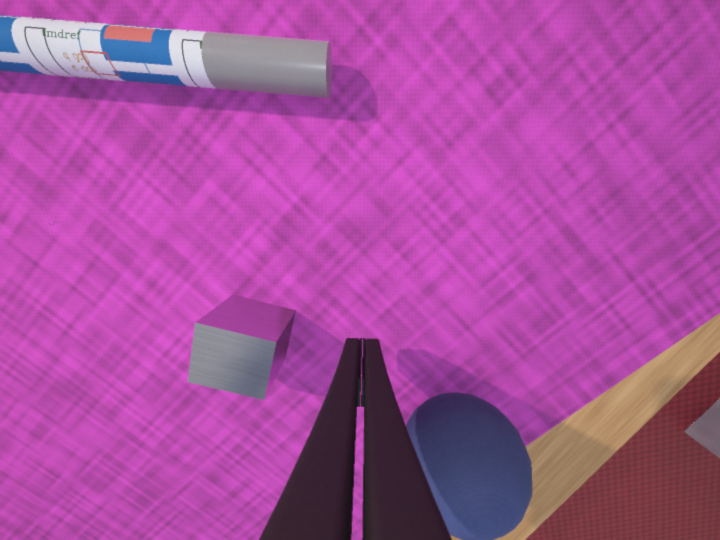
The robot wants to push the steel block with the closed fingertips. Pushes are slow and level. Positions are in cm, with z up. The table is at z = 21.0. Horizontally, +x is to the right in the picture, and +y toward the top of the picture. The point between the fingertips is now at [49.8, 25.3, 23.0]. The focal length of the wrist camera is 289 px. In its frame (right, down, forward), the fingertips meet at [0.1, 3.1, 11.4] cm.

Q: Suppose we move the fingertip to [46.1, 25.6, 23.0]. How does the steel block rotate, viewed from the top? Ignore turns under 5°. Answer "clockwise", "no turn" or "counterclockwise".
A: counterclockwise

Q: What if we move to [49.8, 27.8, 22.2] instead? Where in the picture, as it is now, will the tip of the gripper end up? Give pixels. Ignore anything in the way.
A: [362, 283]

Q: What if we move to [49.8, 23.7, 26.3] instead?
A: [360, 456]

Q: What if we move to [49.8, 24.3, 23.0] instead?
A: [362, 372]
